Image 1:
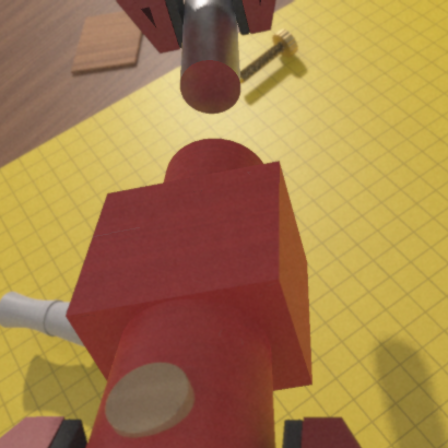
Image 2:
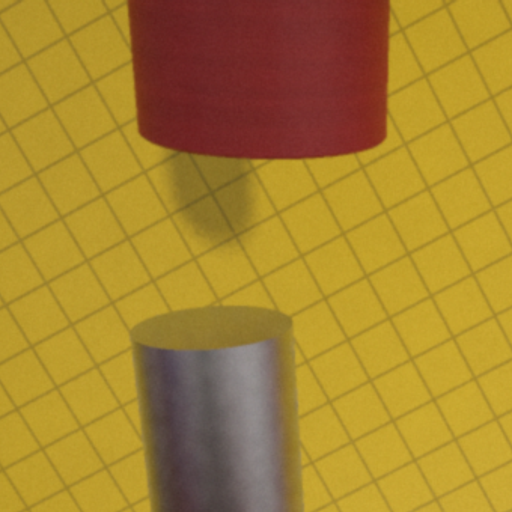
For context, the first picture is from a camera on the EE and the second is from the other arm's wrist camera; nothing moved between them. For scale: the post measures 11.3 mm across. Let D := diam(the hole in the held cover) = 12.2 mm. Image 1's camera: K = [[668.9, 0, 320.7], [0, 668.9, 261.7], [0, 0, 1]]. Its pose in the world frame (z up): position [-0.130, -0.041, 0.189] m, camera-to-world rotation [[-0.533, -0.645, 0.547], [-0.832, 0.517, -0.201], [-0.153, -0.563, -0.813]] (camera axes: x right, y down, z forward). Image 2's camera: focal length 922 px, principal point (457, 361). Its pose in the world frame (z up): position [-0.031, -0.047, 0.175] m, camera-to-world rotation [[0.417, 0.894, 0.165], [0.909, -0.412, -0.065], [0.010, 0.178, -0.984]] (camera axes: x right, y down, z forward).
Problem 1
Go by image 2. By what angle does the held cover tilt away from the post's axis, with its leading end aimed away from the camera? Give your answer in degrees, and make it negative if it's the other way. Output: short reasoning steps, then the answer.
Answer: If it were straight, the held cover would be seen about 85° from end-on
It's seen about 79° from end-on
Its tail end leans 85 - 79 = 6° toward the camera, so its leading end points away from the camera
Answer: +6
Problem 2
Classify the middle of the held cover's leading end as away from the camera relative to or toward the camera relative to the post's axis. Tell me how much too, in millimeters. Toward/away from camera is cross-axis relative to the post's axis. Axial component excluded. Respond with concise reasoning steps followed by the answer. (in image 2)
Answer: Image 2: leading end at (265, 134), post at (213, 326)
Image 1: leading end at (218, 182), post at (210, 87)
Let g be the gap along the axis, d the offset away from image 2's camera, and s the offset to the right in image 2
s ≈ 4.9 mm
In image 2 it looks 14.9 mm out along the axis: 0.96 g + 0.27 d - 0.01 s = 14.9
In image 1 it looks 17.0 mm out along the axis: 0.51 g + 0.75 d + 0.42 s = 17.0
Solving: g = 12.3 mm, d = 11.5 mm
Answer: Away, 11.5 mm
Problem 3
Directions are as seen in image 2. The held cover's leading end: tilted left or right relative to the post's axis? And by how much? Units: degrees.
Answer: Left, 2°
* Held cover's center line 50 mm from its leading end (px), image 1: (190, 400)
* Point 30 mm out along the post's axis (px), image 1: (210, 191)
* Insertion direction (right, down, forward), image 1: [-0.12, -0.71, 0.69]
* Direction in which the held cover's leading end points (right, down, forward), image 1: [-0.04, -0.65, 0.76]
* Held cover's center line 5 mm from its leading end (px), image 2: (263, 69)
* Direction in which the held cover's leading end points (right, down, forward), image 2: [-0.06, 0.91, 0.41]
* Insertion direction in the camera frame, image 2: [0.00, 0.95, 0.32]
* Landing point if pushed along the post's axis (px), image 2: (275, 284)
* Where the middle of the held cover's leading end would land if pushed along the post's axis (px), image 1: (217, 143)
